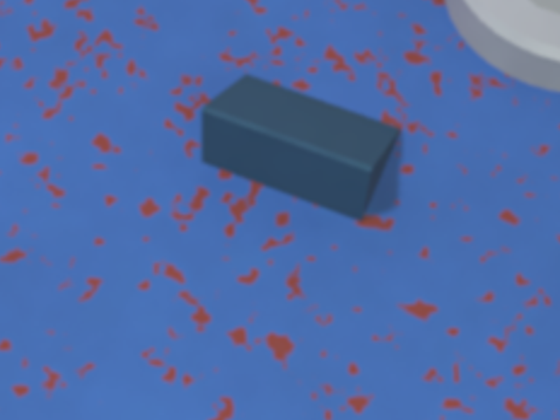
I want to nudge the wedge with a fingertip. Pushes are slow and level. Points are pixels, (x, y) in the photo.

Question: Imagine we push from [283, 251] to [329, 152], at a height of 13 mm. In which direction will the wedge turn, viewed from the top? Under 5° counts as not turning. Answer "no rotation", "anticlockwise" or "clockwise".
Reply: anticlockwise
